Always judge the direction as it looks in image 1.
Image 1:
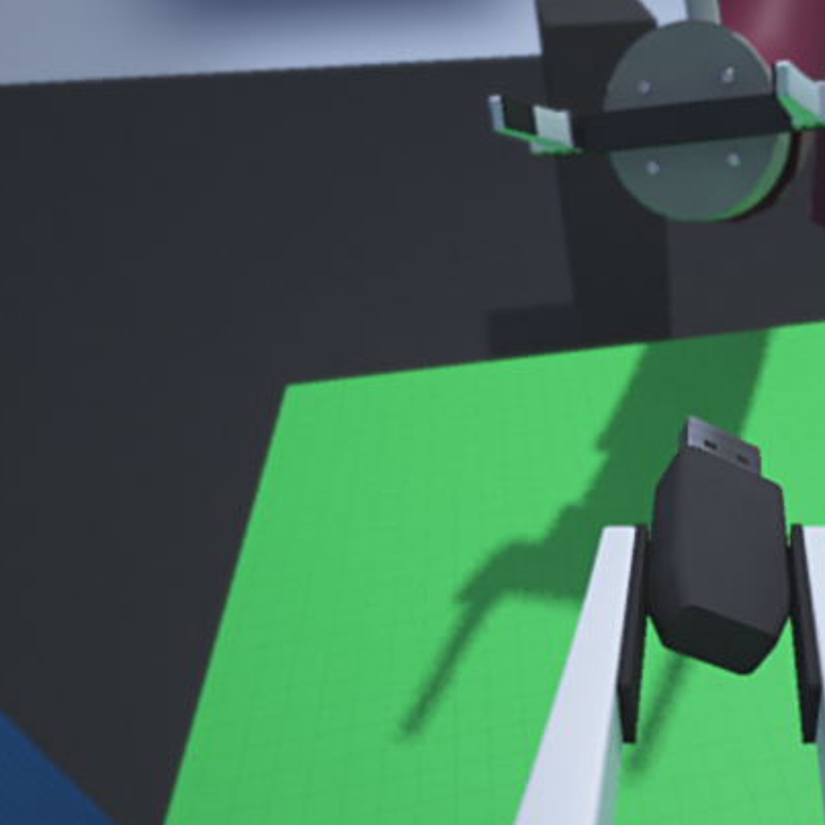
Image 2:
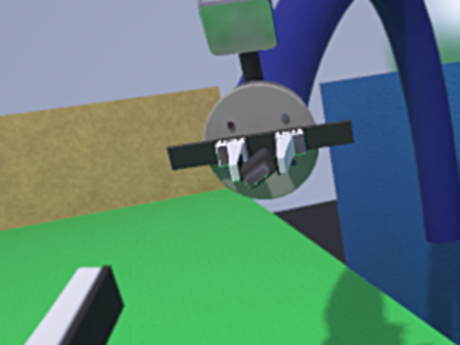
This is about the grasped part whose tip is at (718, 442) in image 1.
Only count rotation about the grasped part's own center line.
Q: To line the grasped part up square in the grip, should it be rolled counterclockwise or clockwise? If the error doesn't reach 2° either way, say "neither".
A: counterclockwise

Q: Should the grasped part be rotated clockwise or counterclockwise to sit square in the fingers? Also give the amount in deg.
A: 28° counterclockwise
